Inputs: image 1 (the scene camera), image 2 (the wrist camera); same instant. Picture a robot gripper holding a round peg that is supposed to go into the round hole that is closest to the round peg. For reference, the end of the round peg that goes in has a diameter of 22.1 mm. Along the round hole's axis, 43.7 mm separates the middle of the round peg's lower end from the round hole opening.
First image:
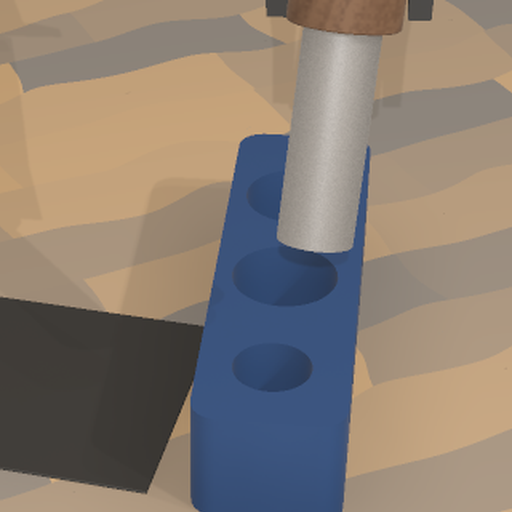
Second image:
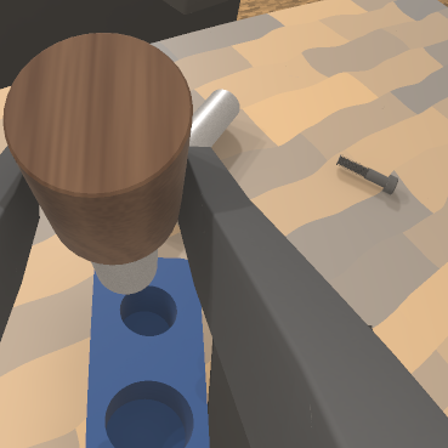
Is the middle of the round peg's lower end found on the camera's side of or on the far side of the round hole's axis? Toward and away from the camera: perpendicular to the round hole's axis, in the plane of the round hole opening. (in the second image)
Camera's side
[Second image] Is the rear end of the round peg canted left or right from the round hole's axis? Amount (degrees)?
3° left
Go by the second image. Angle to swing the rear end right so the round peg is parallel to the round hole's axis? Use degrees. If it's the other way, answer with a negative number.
3
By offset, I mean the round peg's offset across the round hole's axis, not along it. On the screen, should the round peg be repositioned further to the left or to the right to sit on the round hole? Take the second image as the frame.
It should be repositioned further to the right.
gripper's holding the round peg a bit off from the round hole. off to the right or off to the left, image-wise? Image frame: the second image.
to the left
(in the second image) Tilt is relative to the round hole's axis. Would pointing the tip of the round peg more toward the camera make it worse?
No
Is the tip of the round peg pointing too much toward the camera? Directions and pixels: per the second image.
No
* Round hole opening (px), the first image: (272, 367)
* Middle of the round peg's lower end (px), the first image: (314, 241)
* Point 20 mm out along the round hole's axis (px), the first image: (273, 313)
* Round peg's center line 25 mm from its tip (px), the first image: (325, 156)
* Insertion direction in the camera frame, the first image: [0.04, 0.79, 0.61]
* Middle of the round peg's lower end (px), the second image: (126, 263)
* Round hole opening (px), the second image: (148, 310)
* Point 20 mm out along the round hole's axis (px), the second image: (152, 287)
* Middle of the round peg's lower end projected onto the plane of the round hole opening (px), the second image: (122, 318)
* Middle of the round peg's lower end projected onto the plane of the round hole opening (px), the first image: (309, 361)
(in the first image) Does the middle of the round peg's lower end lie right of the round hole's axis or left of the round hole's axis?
Right
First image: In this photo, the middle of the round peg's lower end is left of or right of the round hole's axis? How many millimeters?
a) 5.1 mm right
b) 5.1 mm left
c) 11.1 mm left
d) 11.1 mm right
d
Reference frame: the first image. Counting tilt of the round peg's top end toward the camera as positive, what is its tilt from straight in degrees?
-18°
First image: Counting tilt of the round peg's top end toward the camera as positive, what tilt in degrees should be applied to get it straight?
18°
